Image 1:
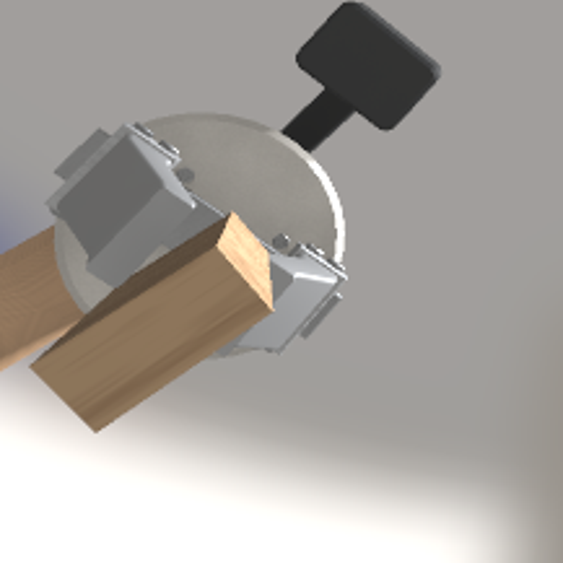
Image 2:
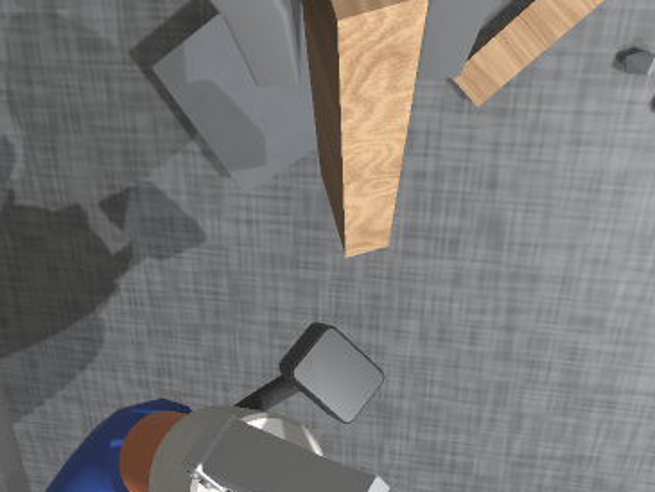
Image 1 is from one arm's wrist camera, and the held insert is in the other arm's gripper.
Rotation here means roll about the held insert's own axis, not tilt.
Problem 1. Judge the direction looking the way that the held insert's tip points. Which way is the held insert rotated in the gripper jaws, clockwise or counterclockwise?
Counterclockwise

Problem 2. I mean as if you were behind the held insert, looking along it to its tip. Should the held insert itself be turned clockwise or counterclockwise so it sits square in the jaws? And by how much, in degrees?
15 degrees clockwise

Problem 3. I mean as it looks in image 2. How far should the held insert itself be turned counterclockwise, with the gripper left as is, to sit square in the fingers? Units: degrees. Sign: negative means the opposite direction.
-15
